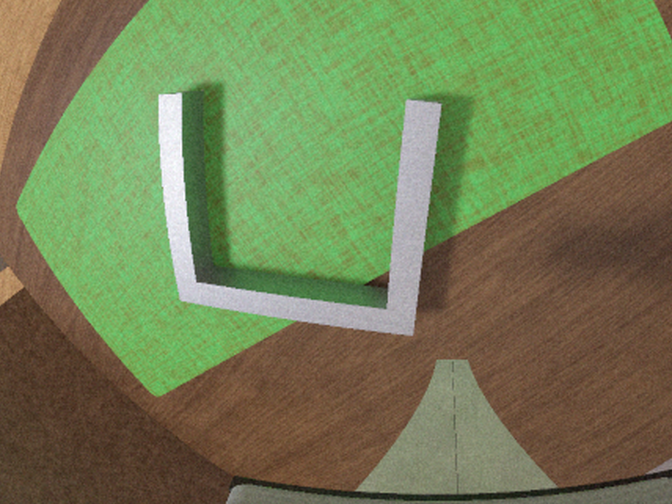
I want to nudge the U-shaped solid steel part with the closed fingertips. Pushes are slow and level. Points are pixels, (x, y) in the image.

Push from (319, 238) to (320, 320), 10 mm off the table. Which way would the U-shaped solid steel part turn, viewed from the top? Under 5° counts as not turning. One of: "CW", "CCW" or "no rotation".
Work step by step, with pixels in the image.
In the image, it goes mostly down.
The center of mass is at (288, 239).
The push's line passes right of the center of mass.
Pushing down, right of the center of mass, turns it clockwise.
Answer: CW
